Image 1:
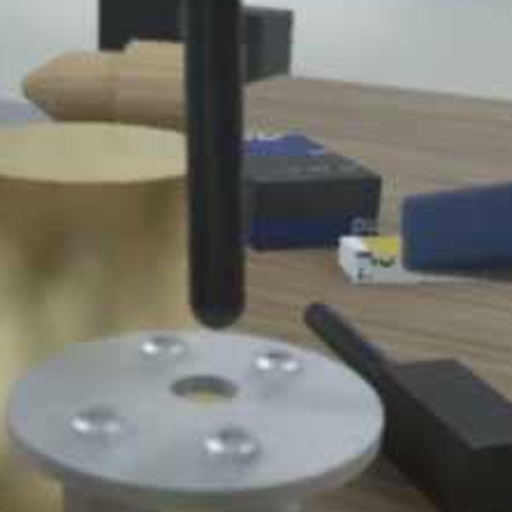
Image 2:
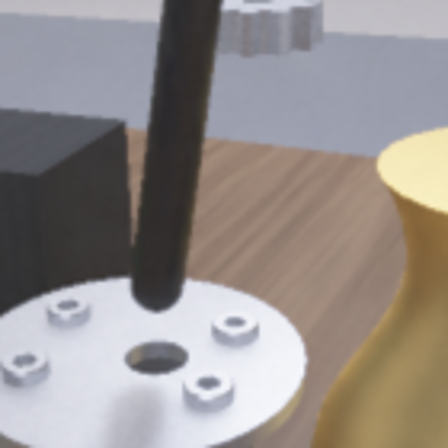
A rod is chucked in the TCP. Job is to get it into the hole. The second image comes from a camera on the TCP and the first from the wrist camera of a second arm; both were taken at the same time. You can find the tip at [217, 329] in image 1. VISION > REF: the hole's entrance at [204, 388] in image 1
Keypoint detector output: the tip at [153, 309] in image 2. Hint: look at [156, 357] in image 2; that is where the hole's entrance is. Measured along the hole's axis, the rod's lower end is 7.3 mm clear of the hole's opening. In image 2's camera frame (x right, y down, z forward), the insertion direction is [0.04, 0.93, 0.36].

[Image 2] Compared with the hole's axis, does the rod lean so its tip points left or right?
Left

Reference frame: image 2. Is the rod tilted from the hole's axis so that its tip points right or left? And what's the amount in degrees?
9° left

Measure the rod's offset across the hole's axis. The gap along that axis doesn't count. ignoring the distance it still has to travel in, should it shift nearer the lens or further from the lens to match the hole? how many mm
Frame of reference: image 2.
further from the lens, 1.2 mm

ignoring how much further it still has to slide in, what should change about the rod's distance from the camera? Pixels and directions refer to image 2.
make it farther

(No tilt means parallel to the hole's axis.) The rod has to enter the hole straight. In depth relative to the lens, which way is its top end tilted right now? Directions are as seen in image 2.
Away from the lens

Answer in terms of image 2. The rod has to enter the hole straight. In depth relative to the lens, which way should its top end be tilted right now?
Toward the lens
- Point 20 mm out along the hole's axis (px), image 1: [211, 219]
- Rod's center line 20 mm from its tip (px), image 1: [214, 149]
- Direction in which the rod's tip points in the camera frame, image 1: [0.01, 0.97, 0.23]
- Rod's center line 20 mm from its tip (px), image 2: [174, 149]
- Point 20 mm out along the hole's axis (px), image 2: [149, 207]
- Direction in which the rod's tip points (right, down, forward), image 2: [-0.12, 0.94, 0.31]
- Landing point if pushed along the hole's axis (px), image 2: [156, 362]
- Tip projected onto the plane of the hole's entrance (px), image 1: [215, 389]

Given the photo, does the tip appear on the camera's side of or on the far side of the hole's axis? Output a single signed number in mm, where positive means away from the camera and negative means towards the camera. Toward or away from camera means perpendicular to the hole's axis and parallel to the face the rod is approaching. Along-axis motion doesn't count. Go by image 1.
0.0

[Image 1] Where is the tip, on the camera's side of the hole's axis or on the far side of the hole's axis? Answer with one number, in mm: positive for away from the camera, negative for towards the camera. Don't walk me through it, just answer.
0.0
